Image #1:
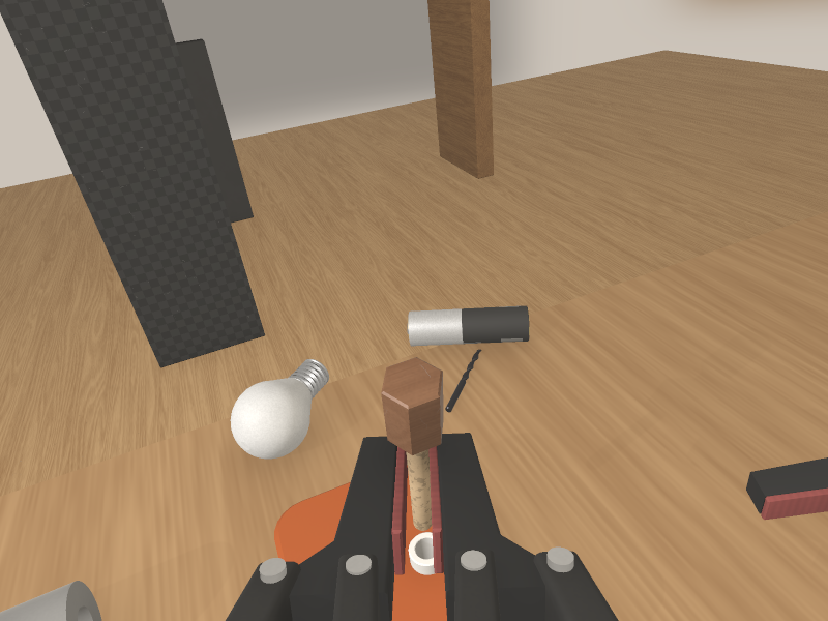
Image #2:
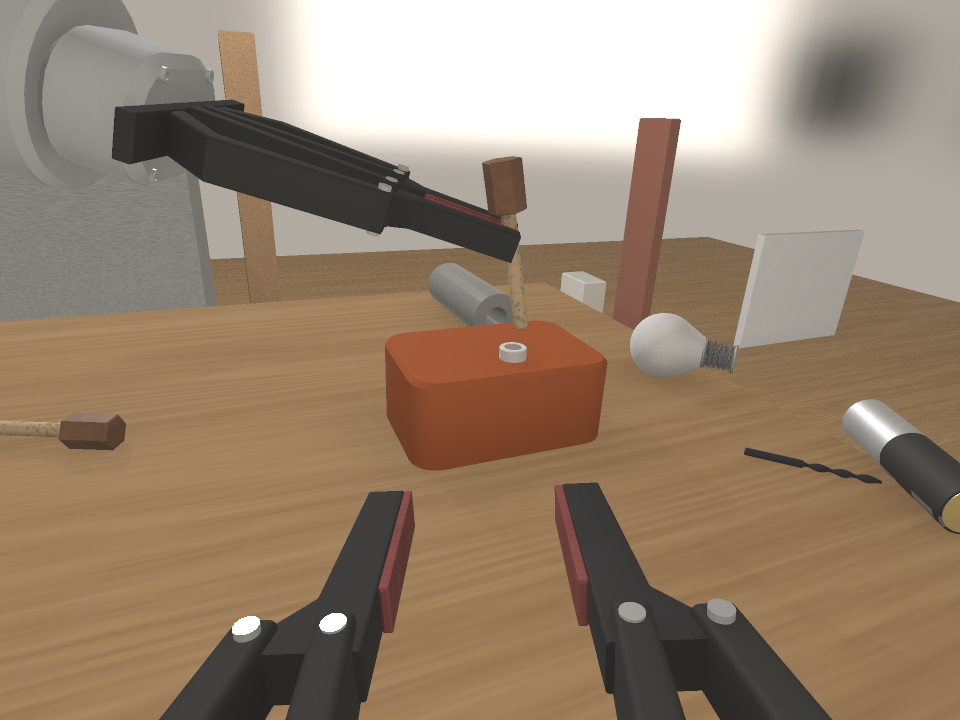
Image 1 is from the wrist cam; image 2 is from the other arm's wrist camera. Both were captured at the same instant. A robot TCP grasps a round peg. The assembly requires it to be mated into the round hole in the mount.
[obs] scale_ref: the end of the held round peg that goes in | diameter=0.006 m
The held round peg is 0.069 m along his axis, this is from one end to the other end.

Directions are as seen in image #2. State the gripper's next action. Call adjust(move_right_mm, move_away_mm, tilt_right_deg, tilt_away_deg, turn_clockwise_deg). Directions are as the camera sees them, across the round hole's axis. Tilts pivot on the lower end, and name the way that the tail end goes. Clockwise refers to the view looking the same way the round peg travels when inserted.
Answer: adjust(-2.8, -0.6, 10, 4, 0)
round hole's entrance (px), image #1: x=427, y=547
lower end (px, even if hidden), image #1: x=423, y=522
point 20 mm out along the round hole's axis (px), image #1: x=420, y=507
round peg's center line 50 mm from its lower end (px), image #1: x=415, y=428
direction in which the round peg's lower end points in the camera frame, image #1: [0.05, 0.73, 0.68]
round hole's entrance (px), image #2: x=513, y=346
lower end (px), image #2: x=521, y=327
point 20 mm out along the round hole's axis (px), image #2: x=516, y=302
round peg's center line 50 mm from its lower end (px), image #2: x=507, y=209
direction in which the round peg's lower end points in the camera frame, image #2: [0.14, 0.89, 0.43]
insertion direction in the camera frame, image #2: [-0.04, 0.92, 0.39]
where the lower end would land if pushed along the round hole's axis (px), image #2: x=519, y=346
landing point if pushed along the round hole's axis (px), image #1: x=425, y=539
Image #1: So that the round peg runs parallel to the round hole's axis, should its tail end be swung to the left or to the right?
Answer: left
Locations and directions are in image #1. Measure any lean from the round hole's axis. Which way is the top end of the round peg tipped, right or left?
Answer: It's tipped right.
